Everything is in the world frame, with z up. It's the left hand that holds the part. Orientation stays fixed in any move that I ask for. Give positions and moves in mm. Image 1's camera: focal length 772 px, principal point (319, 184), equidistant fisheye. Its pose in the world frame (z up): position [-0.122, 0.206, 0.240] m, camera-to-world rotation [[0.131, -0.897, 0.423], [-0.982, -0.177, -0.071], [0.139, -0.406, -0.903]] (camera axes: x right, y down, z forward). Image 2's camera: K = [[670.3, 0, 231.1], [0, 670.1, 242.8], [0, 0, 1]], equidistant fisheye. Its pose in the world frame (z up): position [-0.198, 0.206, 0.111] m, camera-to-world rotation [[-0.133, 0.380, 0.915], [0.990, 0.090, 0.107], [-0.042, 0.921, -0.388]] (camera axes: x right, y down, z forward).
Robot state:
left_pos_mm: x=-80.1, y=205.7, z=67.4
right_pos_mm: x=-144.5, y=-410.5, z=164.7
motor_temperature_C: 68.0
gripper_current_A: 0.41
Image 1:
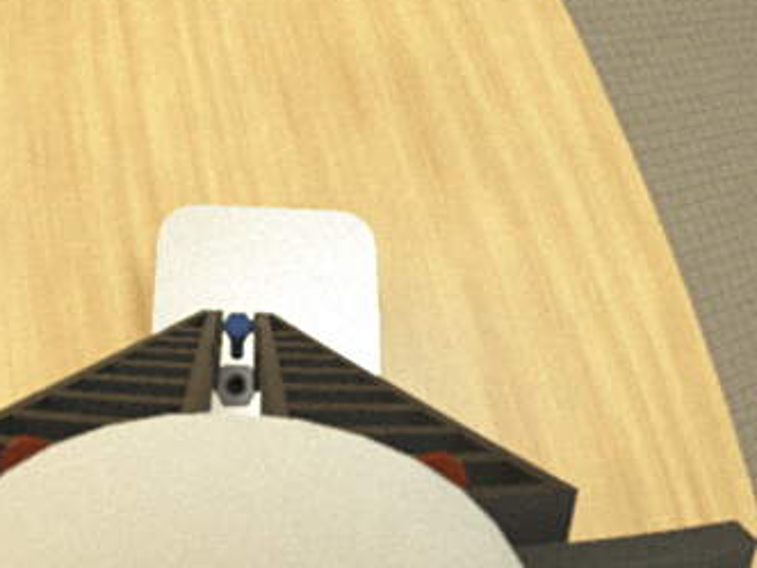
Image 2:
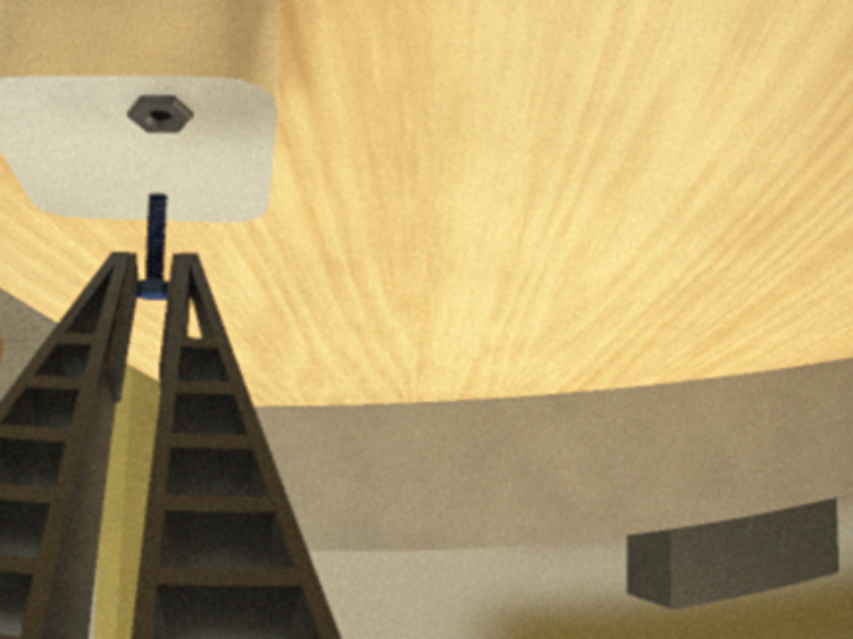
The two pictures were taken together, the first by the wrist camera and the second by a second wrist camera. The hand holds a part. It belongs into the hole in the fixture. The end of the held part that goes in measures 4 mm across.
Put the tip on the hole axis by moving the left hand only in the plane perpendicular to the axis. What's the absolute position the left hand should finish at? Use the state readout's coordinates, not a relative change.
x=-85.4, y=204.5, z=67.4
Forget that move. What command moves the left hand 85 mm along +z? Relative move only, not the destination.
x=0.0, y=0.0, z=85.0
